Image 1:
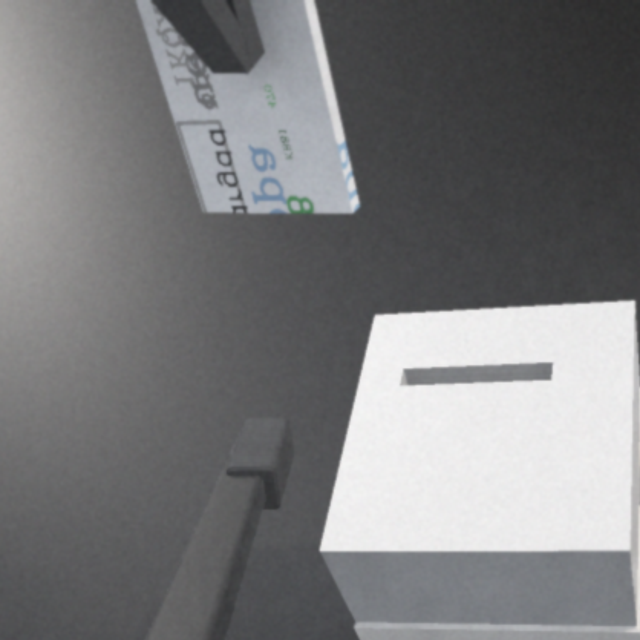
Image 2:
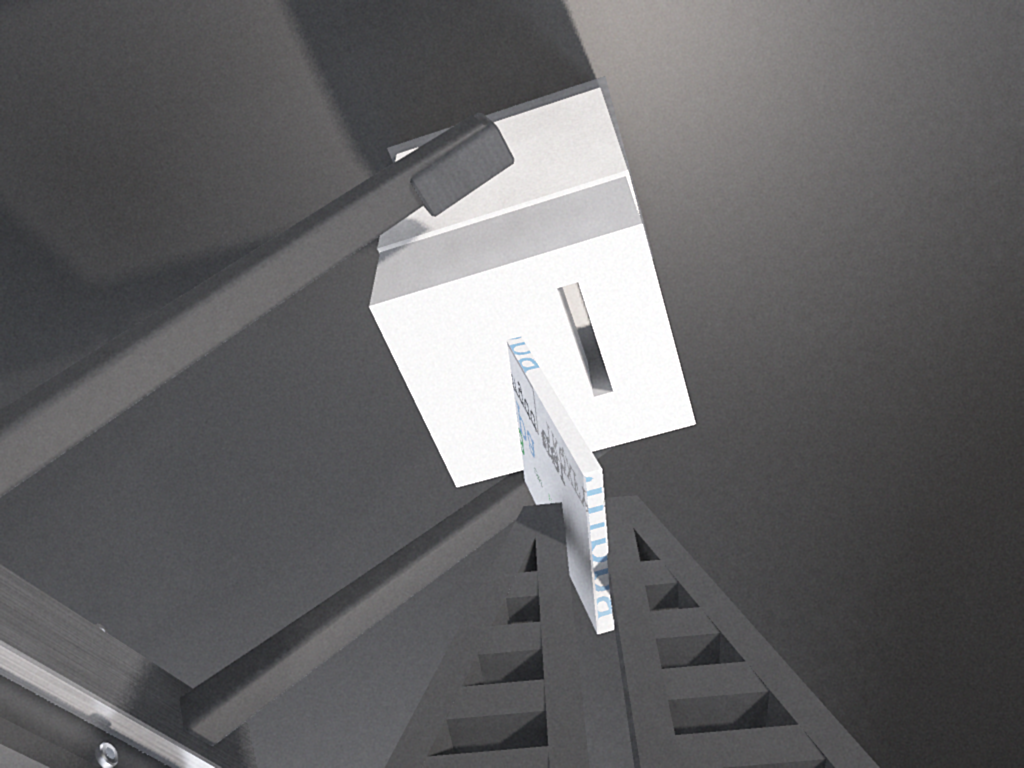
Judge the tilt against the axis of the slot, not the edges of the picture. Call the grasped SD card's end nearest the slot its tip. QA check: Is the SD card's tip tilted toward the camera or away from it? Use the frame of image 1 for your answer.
The tip is tilted 14° toward the camera.
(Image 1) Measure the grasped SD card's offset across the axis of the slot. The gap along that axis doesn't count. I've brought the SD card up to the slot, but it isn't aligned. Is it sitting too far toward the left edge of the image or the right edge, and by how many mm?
The left edge, 21 mm
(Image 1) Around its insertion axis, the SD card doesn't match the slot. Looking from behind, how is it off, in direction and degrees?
Clockwise by 12°
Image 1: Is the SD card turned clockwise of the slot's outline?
Yes.
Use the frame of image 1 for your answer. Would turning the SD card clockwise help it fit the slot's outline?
No.
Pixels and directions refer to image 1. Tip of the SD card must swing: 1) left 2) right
2
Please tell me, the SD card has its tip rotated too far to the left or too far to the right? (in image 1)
Too far to the left.
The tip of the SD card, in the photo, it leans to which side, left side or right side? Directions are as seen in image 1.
left
